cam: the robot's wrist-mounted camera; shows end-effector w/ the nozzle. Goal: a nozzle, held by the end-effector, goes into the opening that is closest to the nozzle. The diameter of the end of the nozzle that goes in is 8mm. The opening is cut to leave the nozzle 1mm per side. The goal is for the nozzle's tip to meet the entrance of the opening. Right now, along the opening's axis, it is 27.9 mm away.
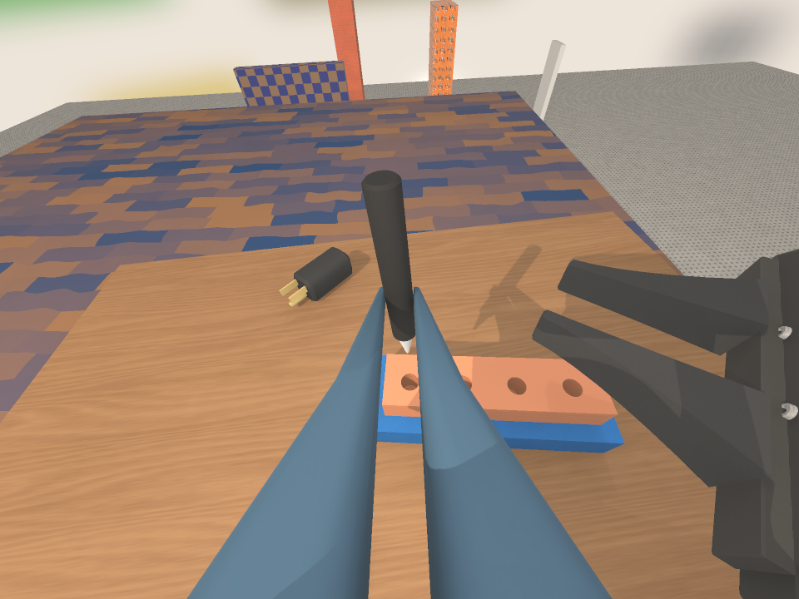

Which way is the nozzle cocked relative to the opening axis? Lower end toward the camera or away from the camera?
toward

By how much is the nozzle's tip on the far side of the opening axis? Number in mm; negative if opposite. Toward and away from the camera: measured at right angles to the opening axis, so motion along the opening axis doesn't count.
4

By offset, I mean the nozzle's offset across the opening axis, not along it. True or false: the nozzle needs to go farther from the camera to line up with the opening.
False
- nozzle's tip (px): (407, 351)
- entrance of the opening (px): (409, 381)
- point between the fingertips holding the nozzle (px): (399, 292)
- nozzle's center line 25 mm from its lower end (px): (402, 320)
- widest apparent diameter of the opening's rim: 18 px
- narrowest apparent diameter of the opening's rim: 17 px
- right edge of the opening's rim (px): (418, 381)
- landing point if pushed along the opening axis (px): (408, 376)
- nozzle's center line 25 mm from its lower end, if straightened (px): (406, 322)
